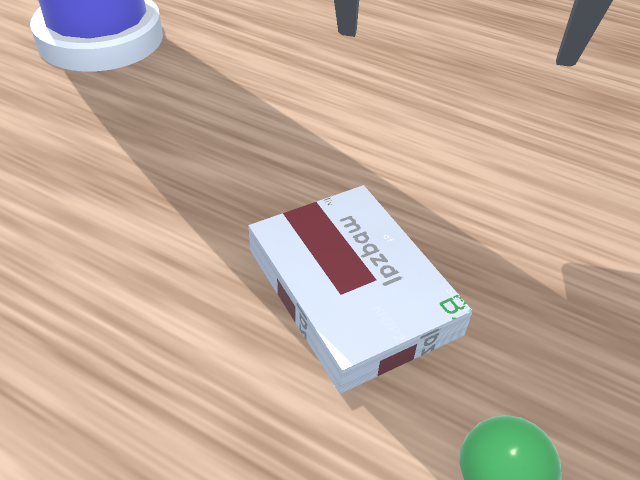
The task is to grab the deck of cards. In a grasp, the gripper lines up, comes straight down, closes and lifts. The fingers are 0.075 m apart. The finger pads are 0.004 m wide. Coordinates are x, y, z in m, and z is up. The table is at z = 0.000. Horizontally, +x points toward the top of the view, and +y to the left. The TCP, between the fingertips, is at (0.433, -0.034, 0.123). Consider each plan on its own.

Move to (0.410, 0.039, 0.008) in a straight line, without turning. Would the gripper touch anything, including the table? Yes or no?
Yes

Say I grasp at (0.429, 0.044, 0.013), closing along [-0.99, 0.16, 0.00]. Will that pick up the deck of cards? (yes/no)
no

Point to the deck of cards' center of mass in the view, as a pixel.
(353, 278)

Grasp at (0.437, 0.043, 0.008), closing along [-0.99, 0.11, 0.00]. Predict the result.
It slips out as the fingers close.

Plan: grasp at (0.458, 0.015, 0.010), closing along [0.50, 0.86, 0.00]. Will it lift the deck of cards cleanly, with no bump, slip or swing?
No

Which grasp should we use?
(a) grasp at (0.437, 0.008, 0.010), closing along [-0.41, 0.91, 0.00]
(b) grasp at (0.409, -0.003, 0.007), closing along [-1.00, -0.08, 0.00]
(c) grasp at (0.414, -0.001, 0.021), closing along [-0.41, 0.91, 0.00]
(a)

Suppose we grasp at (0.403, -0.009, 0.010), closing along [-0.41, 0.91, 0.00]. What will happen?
It's held firmly, and lifts cleanly.

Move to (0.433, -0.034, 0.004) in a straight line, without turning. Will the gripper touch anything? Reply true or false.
true

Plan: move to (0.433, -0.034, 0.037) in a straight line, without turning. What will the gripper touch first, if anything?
Nothing

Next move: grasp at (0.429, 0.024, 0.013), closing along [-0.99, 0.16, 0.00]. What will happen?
It slips out as the fingers close.

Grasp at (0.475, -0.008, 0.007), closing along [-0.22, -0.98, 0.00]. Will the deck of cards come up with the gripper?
No

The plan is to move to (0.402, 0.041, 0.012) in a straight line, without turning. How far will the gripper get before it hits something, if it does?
About 0.130 m
